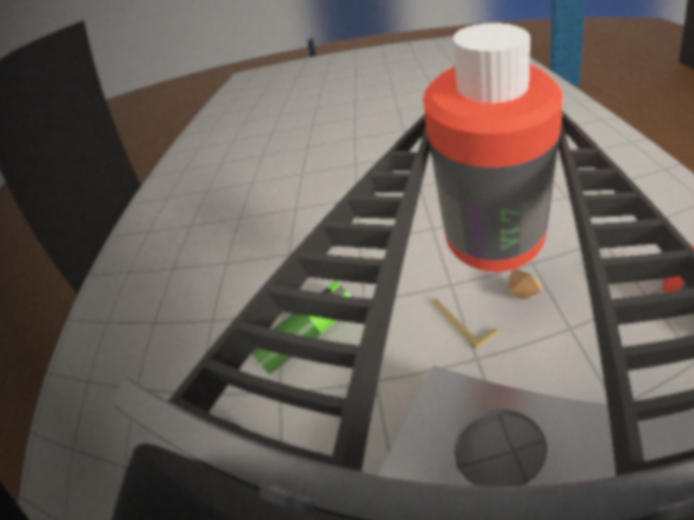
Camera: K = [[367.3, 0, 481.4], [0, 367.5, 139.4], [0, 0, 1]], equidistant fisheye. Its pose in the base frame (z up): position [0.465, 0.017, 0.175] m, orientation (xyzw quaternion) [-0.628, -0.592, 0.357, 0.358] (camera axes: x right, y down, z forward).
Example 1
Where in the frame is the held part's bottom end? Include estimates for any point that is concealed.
(495, 233)

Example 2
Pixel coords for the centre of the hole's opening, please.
(500, 449)

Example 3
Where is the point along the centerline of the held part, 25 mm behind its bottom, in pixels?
(494, 176)

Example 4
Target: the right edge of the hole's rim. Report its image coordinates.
(547, 448)

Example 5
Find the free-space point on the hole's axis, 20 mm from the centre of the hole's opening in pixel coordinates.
(501, 437)

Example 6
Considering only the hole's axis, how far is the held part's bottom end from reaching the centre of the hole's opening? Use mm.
Can't tell exactly from nearly end-on: roughly 62 to 78 mm. A side view would settle it.

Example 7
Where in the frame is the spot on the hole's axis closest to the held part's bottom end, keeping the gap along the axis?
(504, 390)

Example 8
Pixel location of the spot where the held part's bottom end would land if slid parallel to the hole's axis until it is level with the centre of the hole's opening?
(495, 335)

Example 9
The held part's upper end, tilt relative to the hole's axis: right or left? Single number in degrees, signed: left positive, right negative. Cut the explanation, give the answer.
0

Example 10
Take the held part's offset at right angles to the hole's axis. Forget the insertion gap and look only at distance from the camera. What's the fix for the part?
Move it toward the camera.

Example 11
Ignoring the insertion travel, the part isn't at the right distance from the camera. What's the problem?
It's too far from the camera.

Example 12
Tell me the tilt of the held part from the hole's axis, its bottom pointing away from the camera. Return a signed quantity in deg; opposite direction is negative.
8

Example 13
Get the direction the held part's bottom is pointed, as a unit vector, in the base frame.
[-0.14, 0.02, -0.99]

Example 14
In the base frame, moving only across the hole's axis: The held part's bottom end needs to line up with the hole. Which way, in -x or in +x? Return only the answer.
+x

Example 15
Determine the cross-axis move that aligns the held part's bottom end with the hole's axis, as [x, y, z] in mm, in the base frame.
[53.9, -1.9, 0.0]

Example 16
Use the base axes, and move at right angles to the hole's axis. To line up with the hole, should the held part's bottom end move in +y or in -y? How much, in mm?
2 mm -y

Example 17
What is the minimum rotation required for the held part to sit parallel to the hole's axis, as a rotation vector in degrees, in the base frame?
[-1, -8, 0]
